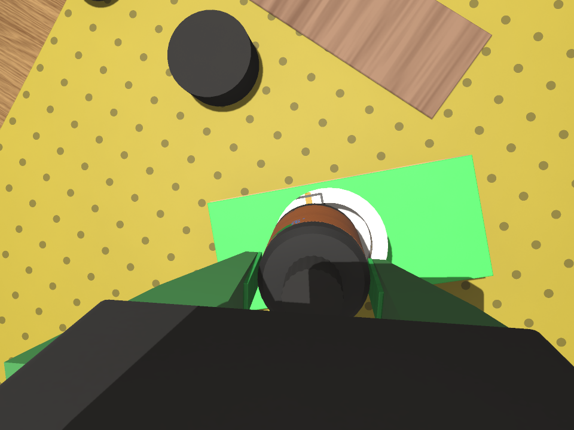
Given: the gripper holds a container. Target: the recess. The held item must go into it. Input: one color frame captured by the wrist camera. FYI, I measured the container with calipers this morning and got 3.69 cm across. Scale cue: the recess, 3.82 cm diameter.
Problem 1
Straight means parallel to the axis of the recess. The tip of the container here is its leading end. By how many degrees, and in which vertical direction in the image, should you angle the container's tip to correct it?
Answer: 11° down

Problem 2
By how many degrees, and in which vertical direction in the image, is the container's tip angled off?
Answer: 11° up

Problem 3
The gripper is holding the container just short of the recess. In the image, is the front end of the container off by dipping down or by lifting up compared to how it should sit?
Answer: up

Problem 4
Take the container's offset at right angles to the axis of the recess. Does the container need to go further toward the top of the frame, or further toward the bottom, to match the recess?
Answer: Further toward the bottom

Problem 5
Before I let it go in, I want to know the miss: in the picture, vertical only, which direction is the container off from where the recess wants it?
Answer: Up

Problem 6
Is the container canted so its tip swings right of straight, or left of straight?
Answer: Left

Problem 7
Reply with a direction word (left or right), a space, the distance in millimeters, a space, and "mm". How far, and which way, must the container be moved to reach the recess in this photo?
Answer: right 6 mm

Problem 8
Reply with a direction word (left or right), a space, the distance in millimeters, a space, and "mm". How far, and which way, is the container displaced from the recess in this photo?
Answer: left 6 mm

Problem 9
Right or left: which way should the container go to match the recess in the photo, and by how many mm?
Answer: Right, 6 mm
